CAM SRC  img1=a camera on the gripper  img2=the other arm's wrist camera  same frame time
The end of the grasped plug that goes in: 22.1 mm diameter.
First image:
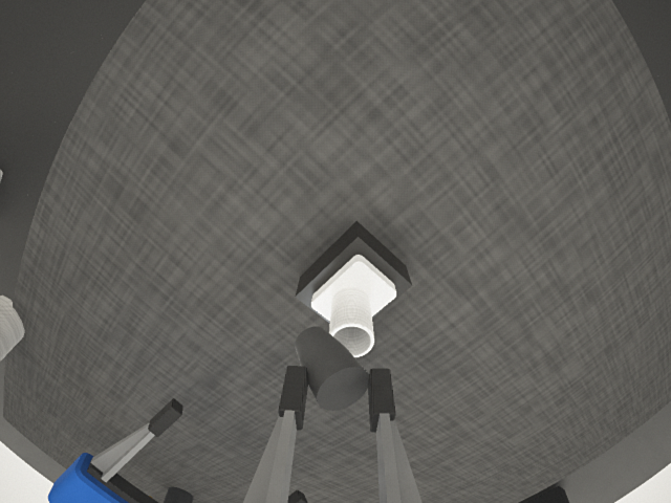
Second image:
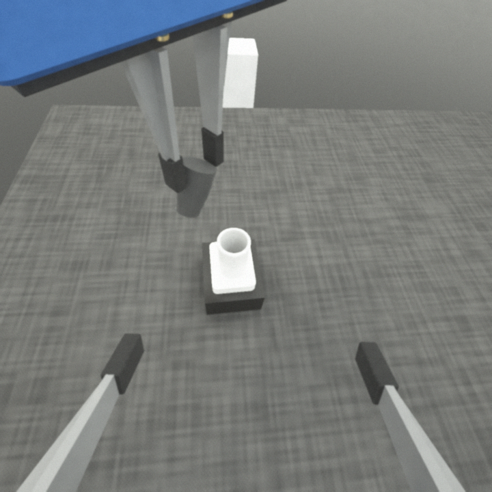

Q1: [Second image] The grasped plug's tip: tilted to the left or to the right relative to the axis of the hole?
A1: left
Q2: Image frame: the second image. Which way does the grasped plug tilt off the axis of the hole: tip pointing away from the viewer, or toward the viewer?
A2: toward
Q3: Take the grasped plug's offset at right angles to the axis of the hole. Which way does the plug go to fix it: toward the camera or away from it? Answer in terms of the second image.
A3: Toward the camera, 6 mm.
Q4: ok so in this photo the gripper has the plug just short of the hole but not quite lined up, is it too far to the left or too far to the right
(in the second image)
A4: too far to the left
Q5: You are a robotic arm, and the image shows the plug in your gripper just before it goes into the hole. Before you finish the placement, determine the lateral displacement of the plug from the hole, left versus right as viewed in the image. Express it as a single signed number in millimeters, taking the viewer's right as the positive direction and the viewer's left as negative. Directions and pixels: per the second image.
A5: -33 mm
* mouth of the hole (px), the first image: (351, 341)
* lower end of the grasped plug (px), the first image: (311, 341)
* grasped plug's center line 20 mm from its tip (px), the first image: (329, 367)
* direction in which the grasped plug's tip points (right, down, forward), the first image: [-0.42, -0.38, 0.83]
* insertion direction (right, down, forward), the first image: [0.03, -0.44, 0.90]
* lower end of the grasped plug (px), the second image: (187, 210)
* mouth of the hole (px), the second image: (233, 241)
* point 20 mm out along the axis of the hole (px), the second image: (234, 226)
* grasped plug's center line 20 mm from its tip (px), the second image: (194, 185)
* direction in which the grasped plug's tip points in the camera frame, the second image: [-0.32, 0.78, 0.54]
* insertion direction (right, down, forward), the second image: [-0.06, 0.54, 0.84]
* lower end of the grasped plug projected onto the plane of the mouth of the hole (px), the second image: (192, 237)
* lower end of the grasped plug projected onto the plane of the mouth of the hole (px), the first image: (317, 303)
